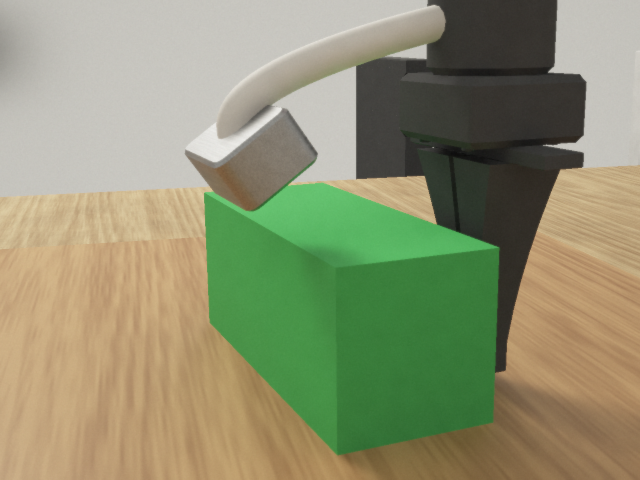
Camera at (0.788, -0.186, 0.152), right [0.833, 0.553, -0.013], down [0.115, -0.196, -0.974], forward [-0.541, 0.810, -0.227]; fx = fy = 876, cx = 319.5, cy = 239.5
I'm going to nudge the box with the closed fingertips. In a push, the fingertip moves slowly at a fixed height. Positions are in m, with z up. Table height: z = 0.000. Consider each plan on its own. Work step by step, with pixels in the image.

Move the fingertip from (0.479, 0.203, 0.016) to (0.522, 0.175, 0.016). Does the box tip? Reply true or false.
Center of mass: (328, 291)
Path: (249, 274) to (280, 297)
The push is 0.016 m up, and the edge of the base is 0.086 m past the center of mass.
Tipping takes table friction over about 5.4, and most tables have less.
Answer: false

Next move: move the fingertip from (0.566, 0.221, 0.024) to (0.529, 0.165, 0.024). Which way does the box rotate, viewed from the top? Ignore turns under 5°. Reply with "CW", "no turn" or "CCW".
Center of mass: (328, 291)
Path: (396, 274) to (280, 289)
Looking along the push, its line passes 0.051 m right of the center of mass.
Pushing on the right turns it counterclockwise.
Answer: CCW

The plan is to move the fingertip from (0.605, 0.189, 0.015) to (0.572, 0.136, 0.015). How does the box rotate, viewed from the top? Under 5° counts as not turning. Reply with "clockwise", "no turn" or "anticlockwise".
Center of mass: (328, 291)
Path: (434, 317) to (319, 336)
The line of the push goes through the center of mass.
That leaves almost no lever to turn it.
Answer: no turn

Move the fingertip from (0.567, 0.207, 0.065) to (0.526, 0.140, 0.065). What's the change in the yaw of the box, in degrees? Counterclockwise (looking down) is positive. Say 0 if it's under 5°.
Center of mass: (328, 291)
Path: (385, 206) to (242, 220)
Looking along the push, its line passes 0.041 m right of the center of mass.
Pushing on the right turns it counterclockwise.
Answer: 37

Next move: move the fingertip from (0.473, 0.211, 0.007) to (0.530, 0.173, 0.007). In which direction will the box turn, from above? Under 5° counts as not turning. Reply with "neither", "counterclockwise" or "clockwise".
Center of mass: (328, 291)
Path: (251, 284) to (292, 316)
Looking along the push, its line passes 0.003 m left of the center of mass.
That leaves almost no lever to turn it.
Answer: neither
